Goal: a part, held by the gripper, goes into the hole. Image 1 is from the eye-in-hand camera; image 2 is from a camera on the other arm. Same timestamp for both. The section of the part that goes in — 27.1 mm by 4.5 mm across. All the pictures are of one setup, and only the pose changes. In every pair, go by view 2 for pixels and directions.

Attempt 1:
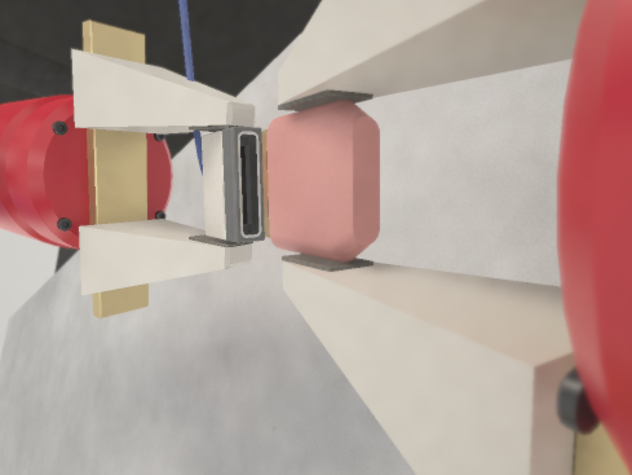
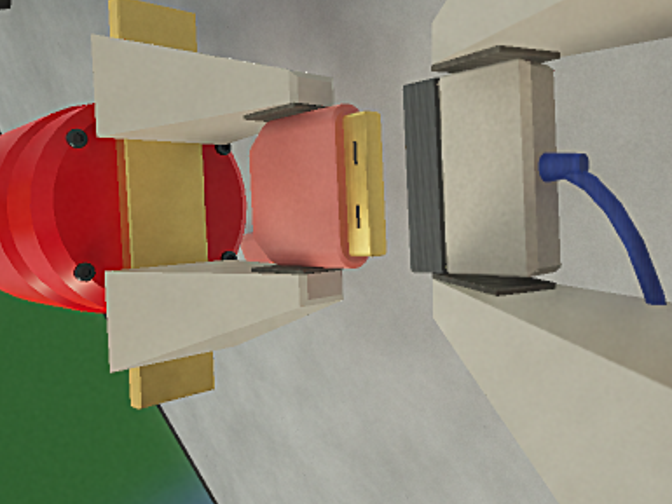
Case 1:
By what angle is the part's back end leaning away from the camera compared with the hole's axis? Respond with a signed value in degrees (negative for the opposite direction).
0
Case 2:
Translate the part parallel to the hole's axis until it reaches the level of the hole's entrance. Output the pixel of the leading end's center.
(422,179)
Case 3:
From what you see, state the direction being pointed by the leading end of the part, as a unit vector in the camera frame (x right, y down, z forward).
[0.73, -0.01, -0.68]

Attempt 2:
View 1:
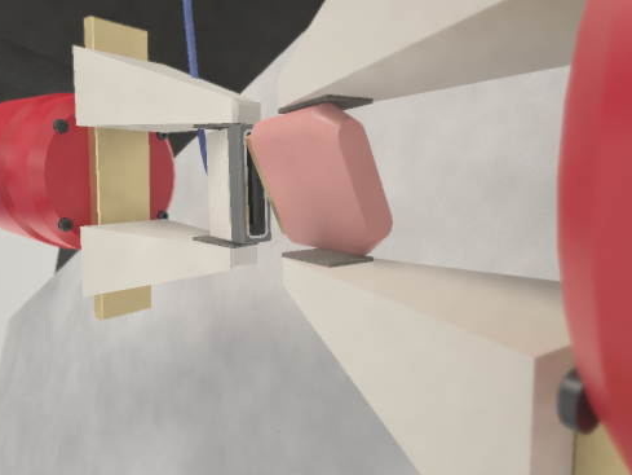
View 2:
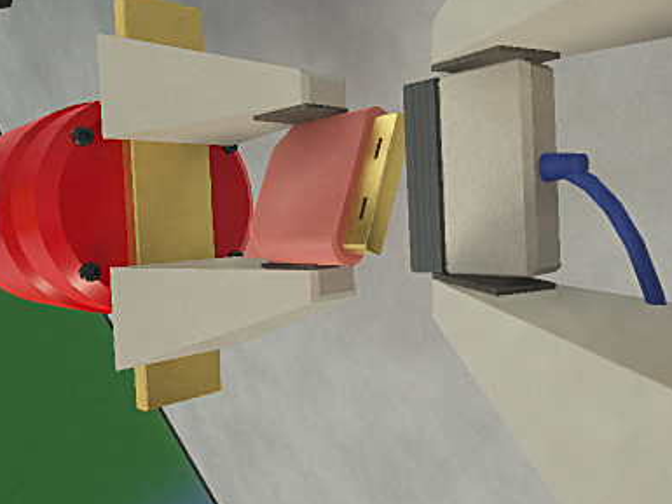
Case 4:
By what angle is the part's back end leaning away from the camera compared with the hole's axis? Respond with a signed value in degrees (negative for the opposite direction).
0
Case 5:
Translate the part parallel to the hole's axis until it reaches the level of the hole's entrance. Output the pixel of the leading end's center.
(422,178)
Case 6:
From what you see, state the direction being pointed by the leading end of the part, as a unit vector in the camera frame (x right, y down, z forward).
[0.73, -0.01, -0.68]

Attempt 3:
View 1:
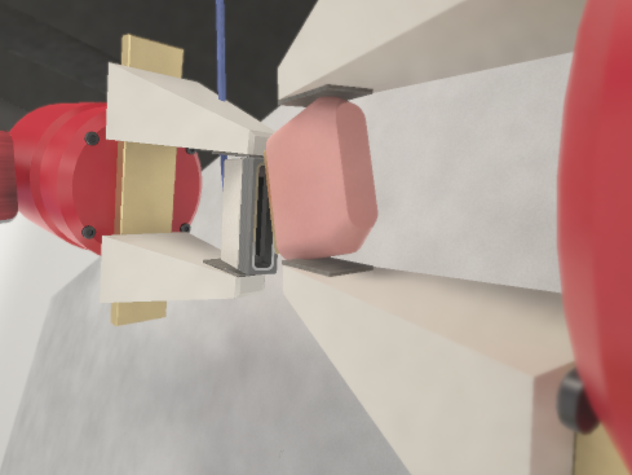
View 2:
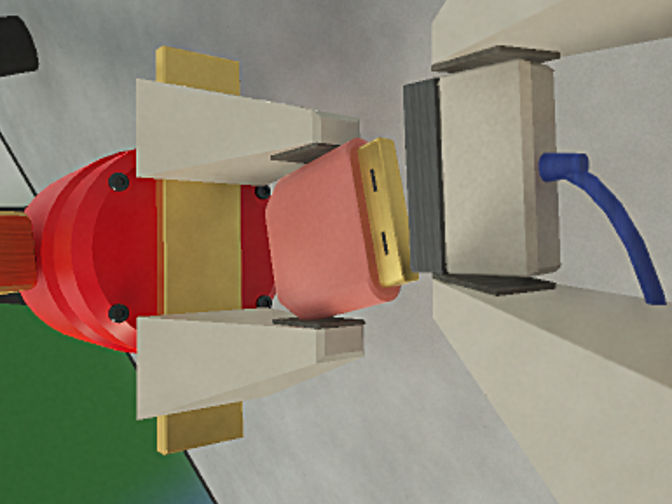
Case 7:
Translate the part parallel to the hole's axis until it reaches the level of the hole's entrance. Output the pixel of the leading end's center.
(424,206)
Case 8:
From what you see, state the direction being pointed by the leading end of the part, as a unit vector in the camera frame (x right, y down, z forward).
[0.71, -0.26, -0.66]

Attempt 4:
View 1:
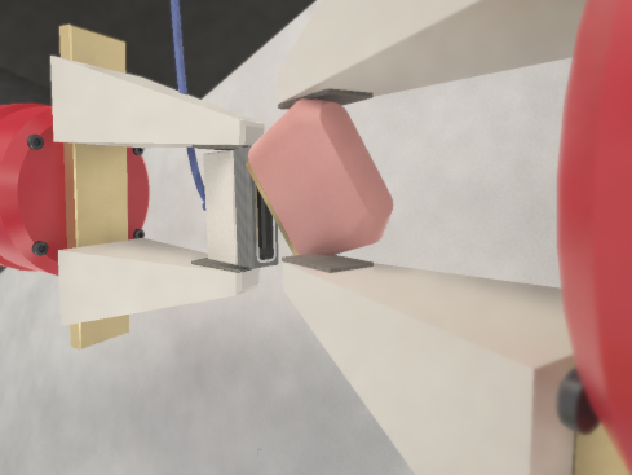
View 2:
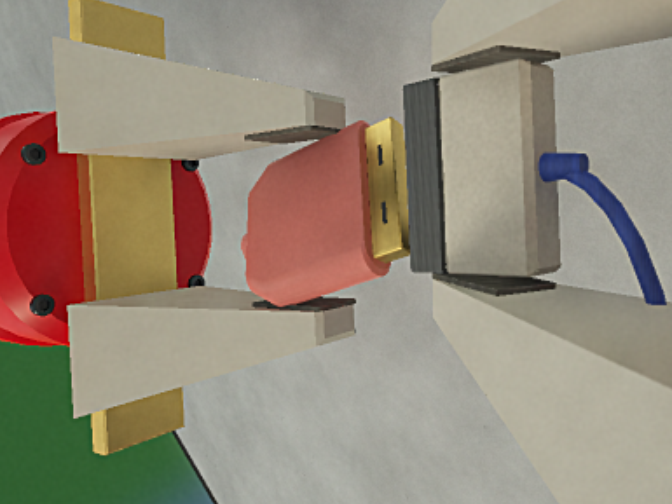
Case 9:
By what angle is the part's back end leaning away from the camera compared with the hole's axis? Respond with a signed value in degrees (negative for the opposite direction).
-14
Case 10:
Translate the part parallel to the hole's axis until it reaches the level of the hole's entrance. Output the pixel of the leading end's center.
(422,180)
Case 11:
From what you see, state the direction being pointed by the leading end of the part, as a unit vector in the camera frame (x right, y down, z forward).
[0.83, -0.30, -0.48]
